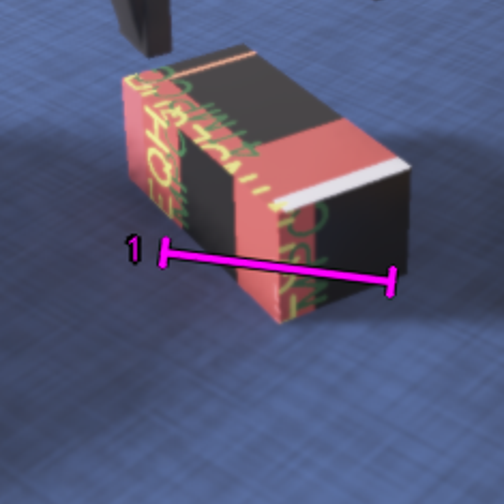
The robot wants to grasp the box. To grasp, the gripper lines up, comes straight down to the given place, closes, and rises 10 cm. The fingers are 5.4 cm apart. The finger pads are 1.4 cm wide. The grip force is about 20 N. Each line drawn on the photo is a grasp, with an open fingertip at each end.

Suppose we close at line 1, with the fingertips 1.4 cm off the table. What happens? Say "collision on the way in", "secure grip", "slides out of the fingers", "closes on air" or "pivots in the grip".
slides out of the fingers
